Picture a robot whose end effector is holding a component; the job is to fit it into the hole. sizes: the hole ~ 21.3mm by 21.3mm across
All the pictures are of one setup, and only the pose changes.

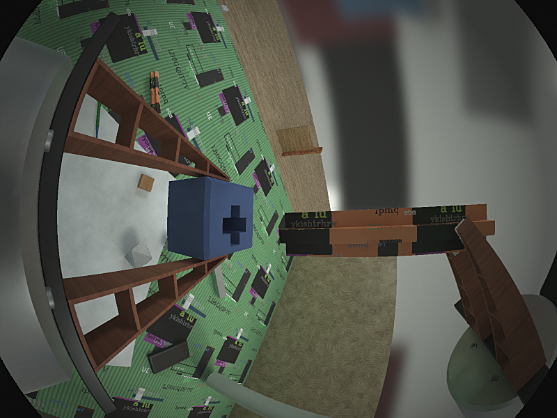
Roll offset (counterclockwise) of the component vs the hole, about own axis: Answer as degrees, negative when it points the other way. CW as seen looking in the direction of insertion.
2
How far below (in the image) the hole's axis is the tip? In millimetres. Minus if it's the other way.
2.2
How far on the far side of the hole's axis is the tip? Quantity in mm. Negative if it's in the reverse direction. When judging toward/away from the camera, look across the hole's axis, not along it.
-2.9

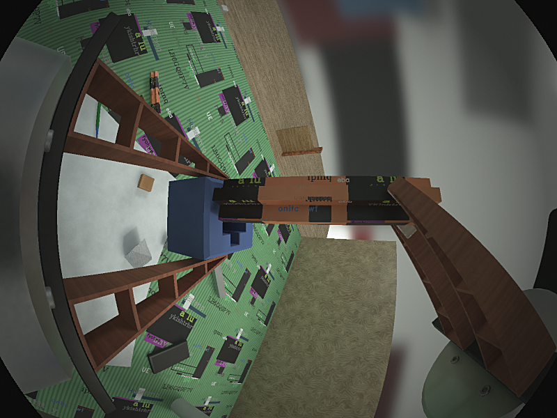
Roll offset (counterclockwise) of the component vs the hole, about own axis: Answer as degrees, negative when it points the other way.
-13
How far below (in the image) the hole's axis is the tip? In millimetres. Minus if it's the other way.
-11.9
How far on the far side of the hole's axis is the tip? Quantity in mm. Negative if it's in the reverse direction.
-14.8

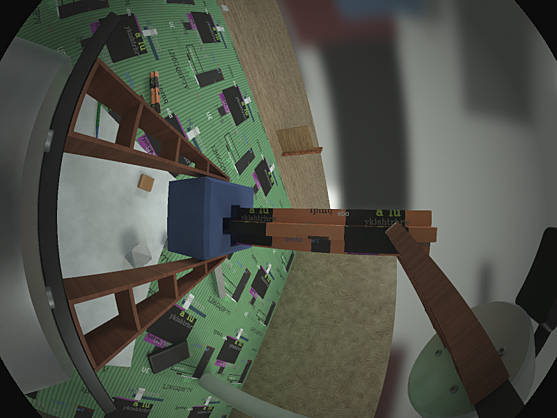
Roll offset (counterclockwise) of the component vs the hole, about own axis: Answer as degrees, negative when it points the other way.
0
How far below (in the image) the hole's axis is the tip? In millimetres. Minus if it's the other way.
0.0
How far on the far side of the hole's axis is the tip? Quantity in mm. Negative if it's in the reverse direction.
0.0

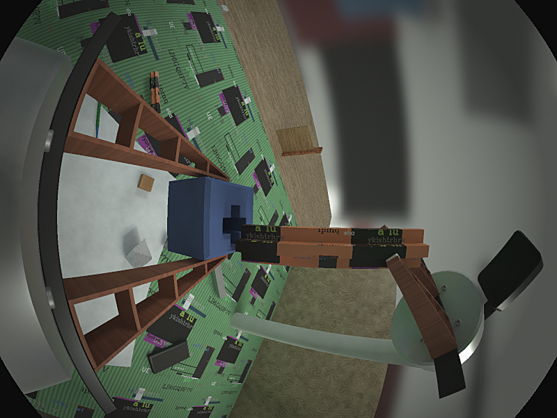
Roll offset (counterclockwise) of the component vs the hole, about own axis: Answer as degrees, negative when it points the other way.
2
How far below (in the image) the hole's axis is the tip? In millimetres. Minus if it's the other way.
8.5

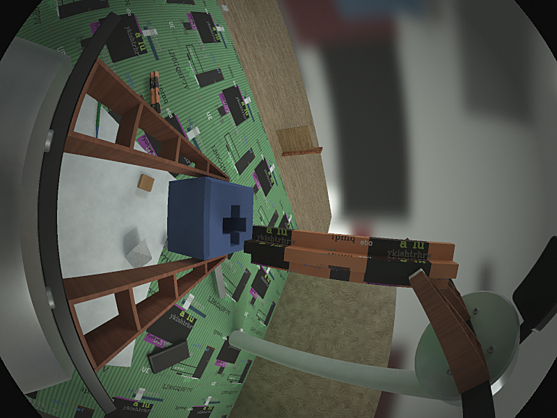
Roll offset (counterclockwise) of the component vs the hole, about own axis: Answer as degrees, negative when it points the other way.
0
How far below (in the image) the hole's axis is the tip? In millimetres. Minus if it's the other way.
8.6

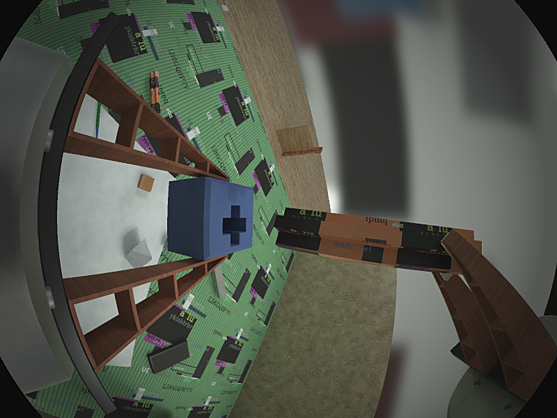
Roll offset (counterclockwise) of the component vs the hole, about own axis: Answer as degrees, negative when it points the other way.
-22
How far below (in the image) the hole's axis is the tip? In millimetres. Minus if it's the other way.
-0.5
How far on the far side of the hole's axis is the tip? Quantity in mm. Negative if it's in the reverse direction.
2.3

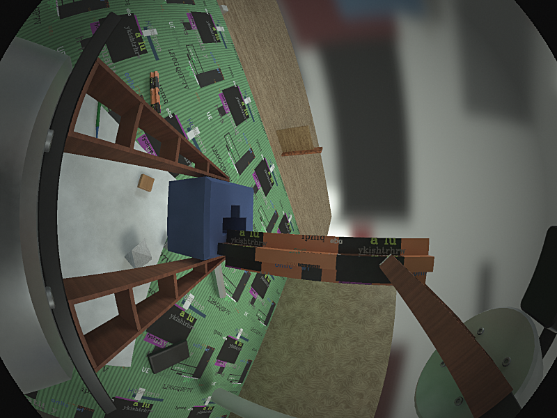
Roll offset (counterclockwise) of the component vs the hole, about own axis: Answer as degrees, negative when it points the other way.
-6
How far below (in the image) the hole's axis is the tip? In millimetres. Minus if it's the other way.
11.9
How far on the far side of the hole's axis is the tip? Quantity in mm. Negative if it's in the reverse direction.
-4.2

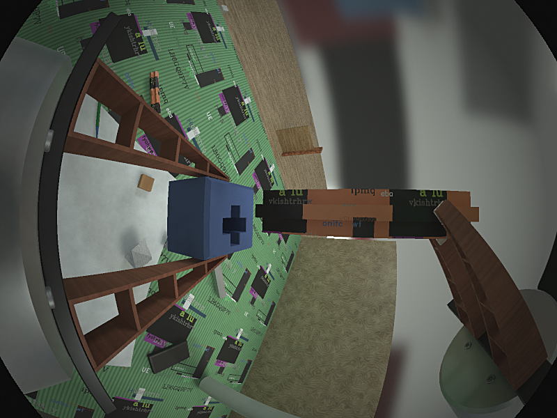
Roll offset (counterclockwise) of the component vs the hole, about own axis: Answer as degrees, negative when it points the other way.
-1
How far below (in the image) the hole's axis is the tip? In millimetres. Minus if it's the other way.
-7.5
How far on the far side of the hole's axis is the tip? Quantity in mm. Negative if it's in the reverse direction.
-5.5
